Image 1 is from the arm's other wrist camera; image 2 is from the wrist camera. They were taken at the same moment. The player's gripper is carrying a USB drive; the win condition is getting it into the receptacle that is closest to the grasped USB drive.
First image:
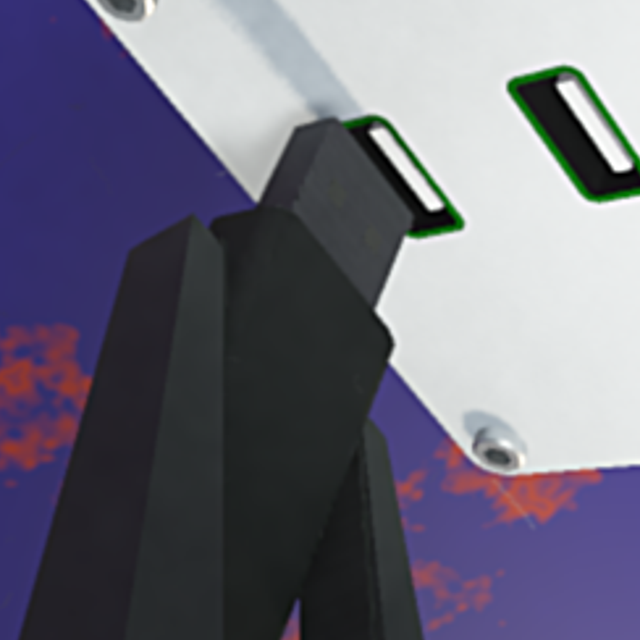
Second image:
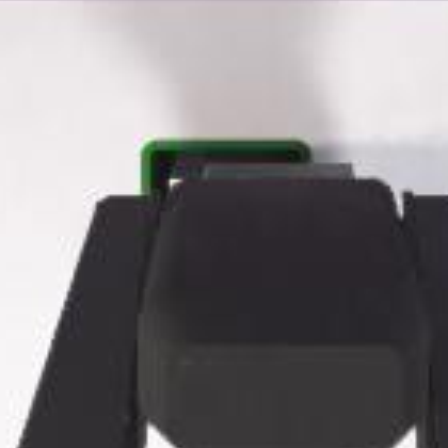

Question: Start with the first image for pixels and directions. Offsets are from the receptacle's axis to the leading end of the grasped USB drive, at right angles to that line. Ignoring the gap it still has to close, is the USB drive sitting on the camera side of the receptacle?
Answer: Yes

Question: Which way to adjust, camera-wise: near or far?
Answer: Far.

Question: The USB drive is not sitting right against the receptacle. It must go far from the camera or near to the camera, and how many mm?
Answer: Far from the camera, by 2.9 mm.

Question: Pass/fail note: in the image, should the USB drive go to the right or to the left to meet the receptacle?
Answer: To the right

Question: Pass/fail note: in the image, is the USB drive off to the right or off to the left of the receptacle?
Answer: Off to the left

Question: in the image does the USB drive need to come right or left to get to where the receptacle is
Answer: right
